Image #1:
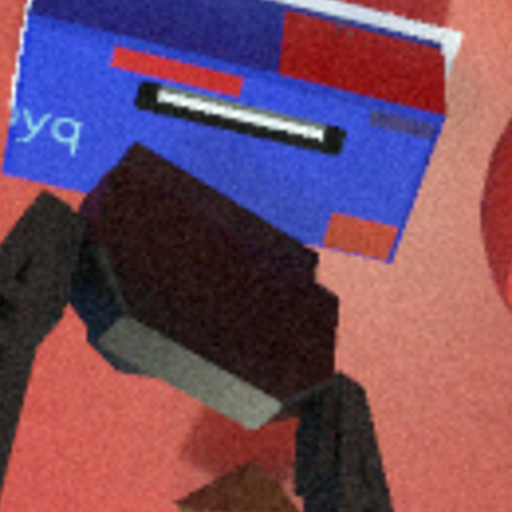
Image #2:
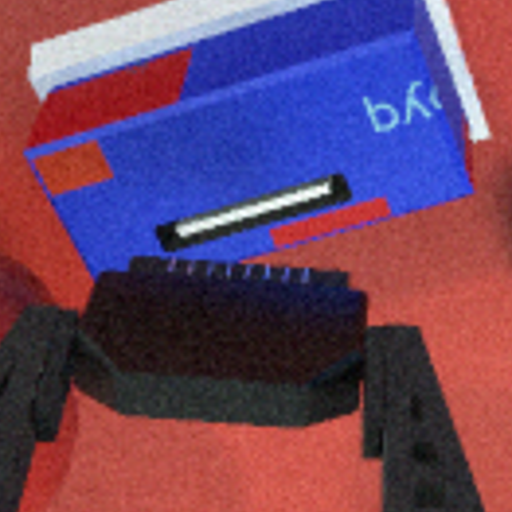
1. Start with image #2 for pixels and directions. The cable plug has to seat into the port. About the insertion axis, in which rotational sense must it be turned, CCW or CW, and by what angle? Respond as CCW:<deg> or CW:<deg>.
CCW:23

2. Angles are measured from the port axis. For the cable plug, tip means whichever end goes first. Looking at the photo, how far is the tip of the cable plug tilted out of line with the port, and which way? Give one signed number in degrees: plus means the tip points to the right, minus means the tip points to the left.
2°

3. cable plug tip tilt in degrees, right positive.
2

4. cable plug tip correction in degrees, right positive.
-2

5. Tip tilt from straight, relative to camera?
4° away from the camera.

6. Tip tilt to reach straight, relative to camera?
4° toward the camera.

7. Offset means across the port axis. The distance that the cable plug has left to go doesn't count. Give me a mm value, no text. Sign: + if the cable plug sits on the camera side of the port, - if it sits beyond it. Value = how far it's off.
1.7

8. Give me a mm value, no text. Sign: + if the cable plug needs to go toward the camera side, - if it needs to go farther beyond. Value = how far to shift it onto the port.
-1.7

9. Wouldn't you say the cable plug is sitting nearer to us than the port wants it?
Yes
